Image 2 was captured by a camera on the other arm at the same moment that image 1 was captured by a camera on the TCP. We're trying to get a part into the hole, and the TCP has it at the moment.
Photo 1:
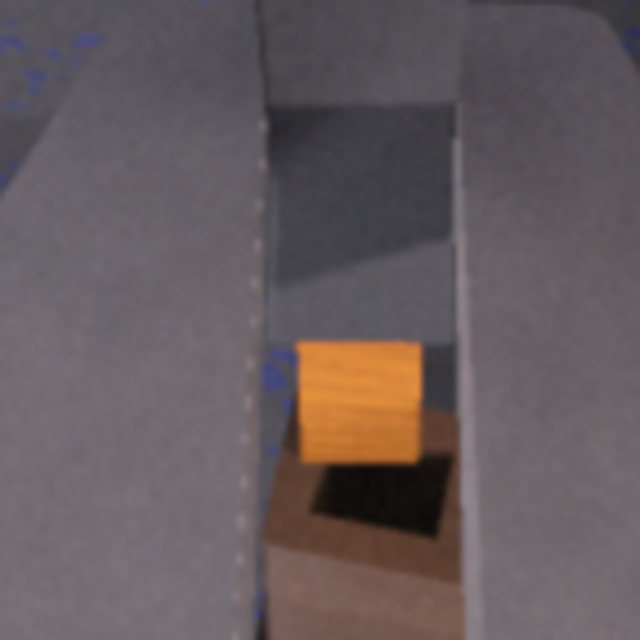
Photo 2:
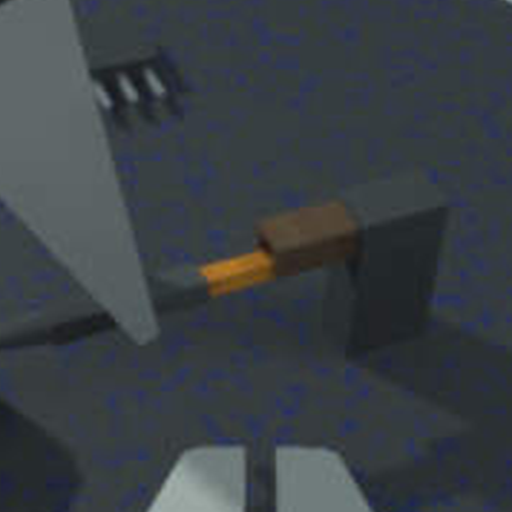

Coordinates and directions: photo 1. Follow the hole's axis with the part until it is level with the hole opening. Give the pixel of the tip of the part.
[359, 429]
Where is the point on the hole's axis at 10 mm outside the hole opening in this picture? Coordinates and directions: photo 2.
[222, 262]
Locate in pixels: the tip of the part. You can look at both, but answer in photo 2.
[268, 264]
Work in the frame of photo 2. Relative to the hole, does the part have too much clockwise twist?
No.
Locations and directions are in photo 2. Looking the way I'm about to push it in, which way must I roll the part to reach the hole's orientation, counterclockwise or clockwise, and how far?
Clockwise, 11.3°.
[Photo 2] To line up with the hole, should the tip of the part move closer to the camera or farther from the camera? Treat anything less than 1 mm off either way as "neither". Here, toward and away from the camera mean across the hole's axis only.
neither
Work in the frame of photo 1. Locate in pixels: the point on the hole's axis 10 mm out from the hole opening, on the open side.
[383, 394]
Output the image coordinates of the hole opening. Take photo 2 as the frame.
[266, 250]
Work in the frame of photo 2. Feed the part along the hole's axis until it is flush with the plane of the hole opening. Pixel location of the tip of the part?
[269, 264]
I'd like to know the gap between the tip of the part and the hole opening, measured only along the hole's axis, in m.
0.0002
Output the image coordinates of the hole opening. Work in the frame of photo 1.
[382, 483]
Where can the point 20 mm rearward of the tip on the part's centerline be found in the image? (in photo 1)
[360, 236]
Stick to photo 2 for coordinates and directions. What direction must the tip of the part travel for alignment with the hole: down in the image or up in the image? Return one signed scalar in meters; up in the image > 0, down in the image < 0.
0.0029
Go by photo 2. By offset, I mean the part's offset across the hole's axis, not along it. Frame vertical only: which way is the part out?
Toward the bottom
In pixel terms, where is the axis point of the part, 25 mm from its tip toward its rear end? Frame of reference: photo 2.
[157, 295]
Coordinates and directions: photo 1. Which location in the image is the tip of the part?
[359, 427]
